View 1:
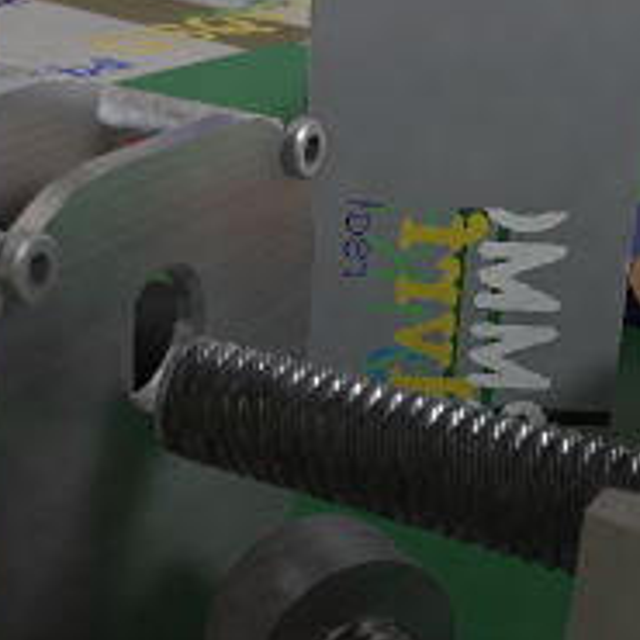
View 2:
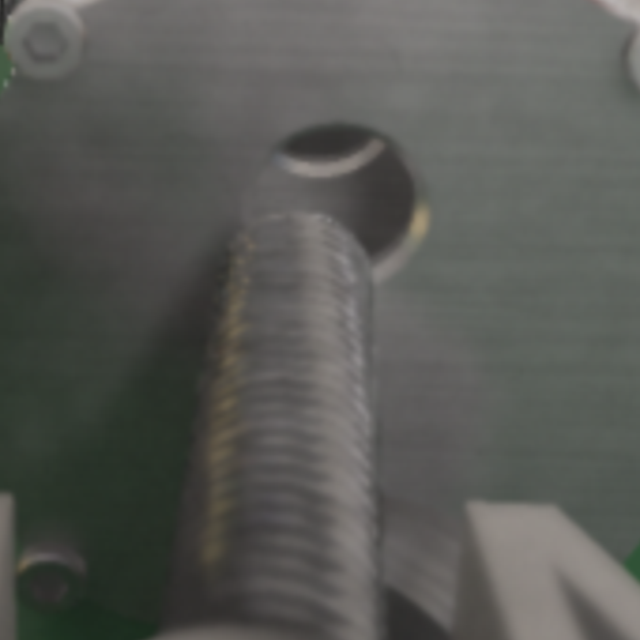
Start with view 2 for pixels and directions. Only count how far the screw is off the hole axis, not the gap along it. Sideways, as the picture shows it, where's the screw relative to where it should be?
Too far left
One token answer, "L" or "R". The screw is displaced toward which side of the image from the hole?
L
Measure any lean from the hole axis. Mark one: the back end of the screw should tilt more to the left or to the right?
right
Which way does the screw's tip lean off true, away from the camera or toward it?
Away
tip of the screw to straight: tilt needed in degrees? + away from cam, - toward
-3°
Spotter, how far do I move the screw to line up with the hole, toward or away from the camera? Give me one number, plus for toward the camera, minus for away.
+3.2 mm
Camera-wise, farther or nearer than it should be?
Farther
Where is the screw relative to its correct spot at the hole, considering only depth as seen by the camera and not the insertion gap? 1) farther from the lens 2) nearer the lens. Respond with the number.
1
